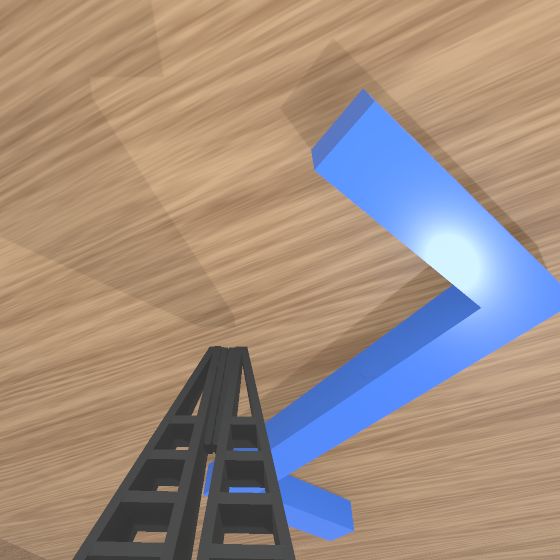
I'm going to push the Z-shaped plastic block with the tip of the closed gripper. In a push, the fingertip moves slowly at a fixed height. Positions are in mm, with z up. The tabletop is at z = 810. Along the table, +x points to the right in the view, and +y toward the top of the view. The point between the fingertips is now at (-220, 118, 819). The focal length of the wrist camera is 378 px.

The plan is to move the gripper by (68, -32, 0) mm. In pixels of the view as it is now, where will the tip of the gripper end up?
(413, 411)

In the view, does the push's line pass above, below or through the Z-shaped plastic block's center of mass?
Above it

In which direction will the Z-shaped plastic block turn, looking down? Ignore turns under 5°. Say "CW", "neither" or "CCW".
CW
